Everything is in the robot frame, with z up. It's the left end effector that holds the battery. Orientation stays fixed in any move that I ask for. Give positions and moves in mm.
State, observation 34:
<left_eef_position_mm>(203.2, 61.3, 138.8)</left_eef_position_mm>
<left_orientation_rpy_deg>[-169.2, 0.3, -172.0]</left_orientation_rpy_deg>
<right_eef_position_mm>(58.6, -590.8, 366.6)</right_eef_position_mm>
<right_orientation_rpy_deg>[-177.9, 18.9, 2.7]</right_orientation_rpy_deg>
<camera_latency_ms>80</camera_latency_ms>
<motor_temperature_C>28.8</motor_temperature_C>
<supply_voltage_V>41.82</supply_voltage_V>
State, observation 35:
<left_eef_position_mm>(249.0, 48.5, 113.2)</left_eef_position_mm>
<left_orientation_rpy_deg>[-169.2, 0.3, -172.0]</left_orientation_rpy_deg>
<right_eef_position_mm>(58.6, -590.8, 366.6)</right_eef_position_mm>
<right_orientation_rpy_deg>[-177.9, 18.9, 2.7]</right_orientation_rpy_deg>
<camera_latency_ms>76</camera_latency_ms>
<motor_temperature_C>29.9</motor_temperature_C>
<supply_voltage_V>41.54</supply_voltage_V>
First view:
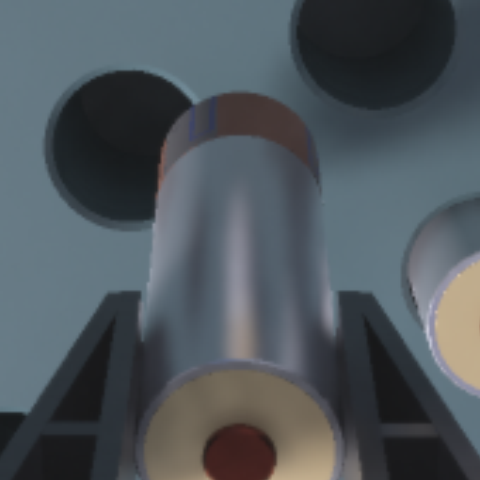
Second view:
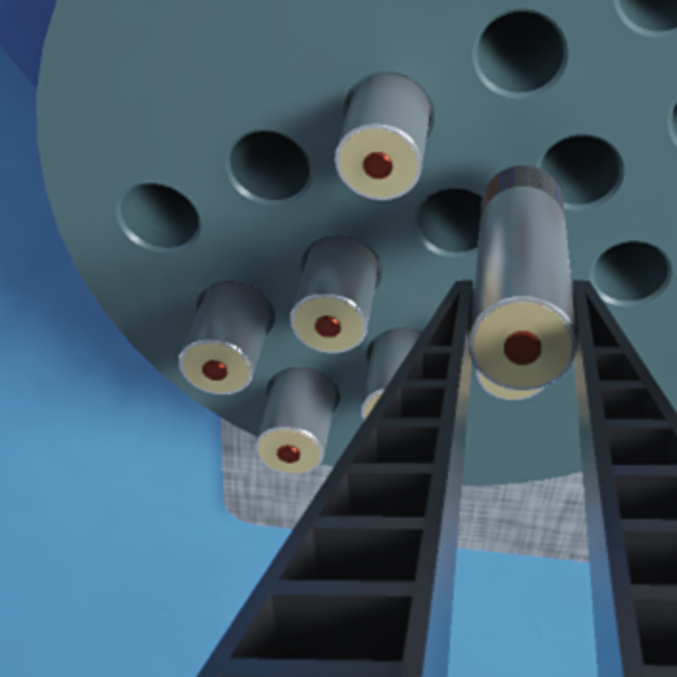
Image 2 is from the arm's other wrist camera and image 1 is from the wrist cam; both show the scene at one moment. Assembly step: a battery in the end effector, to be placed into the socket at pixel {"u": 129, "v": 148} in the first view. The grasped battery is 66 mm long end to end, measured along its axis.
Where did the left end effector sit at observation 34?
(203.2, 61.3, 138.8)
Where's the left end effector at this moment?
(249.0, 48.5, 113.2)
